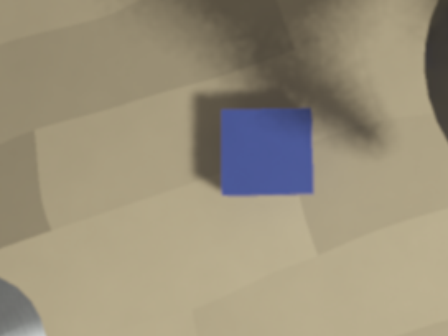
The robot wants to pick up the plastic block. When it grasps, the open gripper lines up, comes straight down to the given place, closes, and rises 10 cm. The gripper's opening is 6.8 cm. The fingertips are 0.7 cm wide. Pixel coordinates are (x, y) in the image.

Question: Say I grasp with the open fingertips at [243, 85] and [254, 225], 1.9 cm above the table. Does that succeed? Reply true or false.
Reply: true
